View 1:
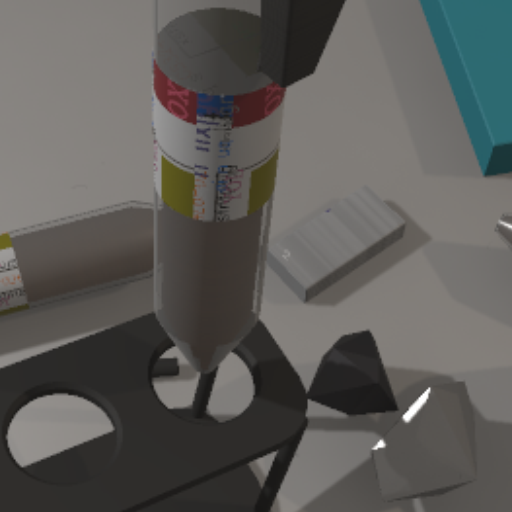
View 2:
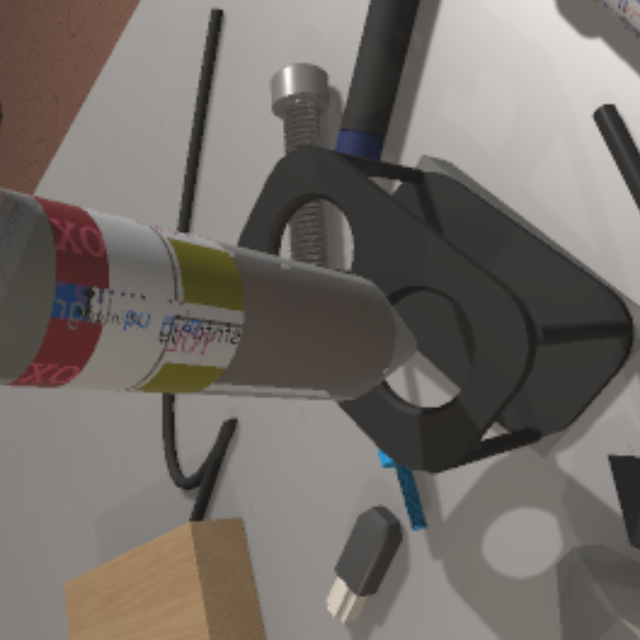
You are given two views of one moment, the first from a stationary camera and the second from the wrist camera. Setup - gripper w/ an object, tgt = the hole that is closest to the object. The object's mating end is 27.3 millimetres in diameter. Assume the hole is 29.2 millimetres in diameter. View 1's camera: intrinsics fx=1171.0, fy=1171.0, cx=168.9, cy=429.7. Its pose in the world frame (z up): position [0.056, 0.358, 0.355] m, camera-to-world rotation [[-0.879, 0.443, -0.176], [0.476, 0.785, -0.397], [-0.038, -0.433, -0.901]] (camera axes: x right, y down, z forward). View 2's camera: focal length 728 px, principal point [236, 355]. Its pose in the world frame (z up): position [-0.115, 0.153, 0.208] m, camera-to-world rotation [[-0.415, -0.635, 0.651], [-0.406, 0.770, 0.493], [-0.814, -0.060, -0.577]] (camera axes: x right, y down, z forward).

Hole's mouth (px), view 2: [416, 350]
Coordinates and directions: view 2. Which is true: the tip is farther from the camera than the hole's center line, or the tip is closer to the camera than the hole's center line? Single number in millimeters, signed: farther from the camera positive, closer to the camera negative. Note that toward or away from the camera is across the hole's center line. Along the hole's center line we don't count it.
0
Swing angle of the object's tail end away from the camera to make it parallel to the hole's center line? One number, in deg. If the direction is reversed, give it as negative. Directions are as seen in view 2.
+1
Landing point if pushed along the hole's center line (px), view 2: [416, 345]
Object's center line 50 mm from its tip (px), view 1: [211, 235]
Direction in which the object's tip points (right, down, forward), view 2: [0.71, 0.07, 0.70]
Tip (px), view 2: [404, 346]
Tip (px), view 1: [204, 363]
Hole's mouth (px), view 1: [205, 375]
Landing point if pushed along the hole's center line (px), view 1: [201, 373]
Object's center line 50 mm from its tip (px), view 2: [261, 326]
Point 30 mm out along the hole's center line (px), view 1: [222, 311]
